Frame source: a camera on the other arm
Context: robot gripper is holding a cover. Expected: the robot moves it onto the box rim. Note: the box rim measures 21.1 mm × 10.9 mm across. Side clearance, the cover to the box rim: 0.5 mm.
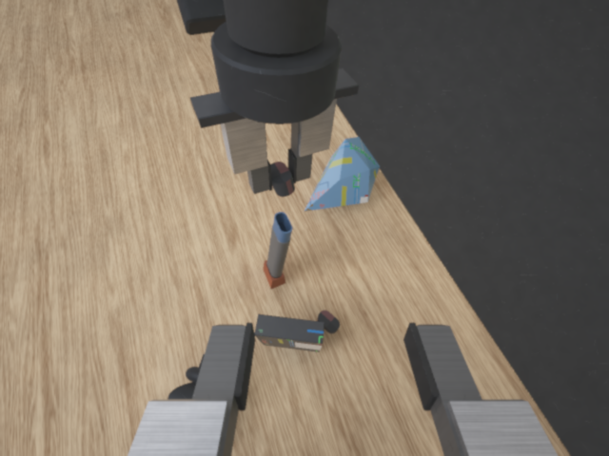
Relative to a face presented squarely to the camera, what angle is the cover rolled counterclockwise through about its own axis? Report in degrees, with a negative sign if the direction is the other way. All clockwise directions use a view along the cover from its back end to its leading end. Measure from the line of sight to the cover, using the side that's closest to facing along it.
9
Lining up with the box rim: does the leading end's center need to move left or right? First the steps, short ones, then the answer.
Leading end at (282, 185), box rim at (283, 222)
Gap along the axis ≈ 33.6 mm
Pushed straight on, it lands at (278, 211)
Its miss has a component of 6.5 px left
Scale that way ≈ 1.22 px/mm
Offset = 6.5 / 1.22 = 5.3 mm
Final answer: Right
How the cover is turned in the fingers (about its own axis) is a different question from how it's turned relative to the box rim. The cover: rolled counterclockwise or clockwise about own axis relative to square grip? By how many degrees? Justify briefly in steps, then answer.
Across its leading end, its midline runs from (273, 189) to (291, 182)
Square in the fingers, that would run from (273, 189) to (291, 181)
So it's rolled about 1° clockwise
Final answer: 1° clockwise
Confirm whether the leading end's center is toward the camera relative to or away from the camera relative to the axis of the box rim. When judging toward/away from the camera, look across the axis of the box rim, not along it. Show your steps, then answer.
Leading end at (282, 185), box rim at (283, 222)
Gap along the axis ≈ 33.6 mm
Pushed straight on, it lands at (278, 211)
Its miss has a component of 9.5 px away from the camera
Scale that way ≈ 1.0 px/mm
Offset = 9.5 / 1.0 = 9.5 mm
Final answer: Away
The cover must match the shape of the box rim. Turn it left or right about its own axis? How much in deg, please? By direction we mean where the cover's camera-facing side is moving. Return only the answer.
1° right
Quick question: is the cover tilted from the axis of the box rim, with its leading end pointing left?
No
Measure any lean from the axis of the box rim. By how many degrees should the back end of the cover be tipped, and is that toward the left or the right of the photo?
20°, toward the right.
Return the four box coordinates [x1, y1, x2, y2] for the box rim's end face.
[274, 211, 292, 233]
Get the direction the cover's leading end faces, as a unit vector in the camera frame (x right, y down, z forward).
[0.17, 0.62, 0.77]
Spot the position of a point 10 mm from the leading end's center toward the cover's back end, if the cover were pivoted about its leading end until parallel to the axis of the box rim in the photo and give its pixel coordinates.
(284, 176)
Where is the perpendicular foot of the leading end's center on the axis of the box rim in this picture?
(288, 197)
